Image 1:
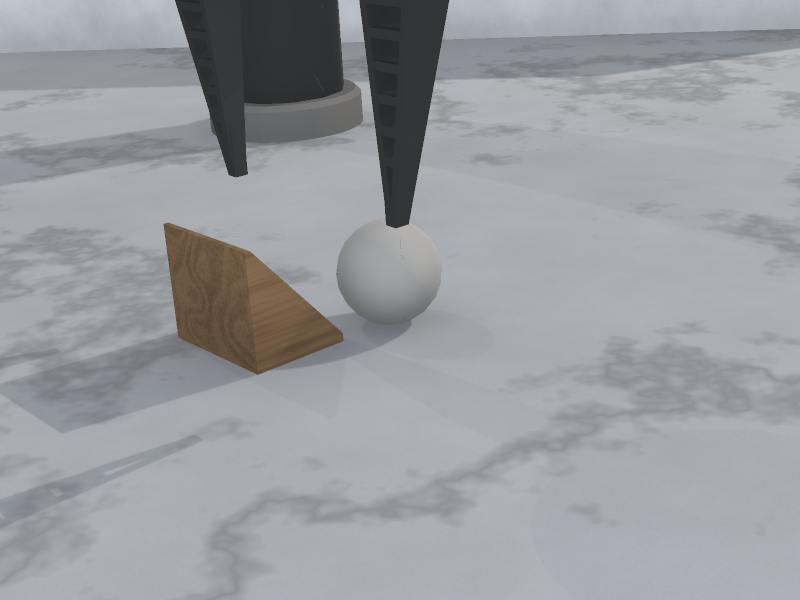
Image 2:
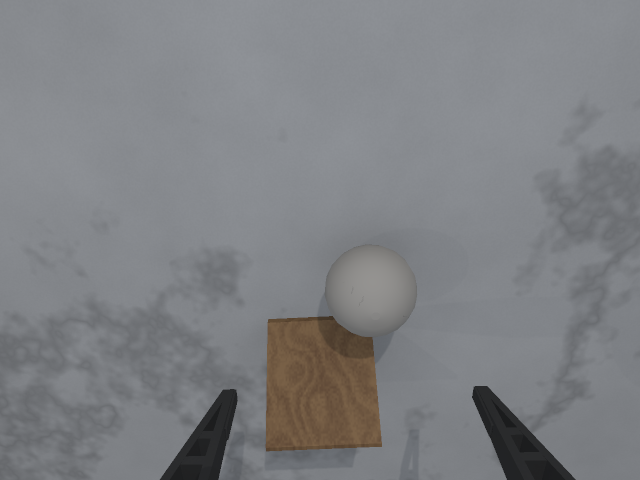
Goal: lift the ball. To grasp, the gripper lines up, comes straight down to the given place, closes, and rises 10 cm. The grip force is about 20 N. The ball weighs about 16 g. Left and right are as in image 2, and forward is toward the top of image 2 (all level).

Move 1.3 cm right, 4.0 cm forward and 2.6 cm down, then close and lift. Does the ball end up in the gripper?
No.
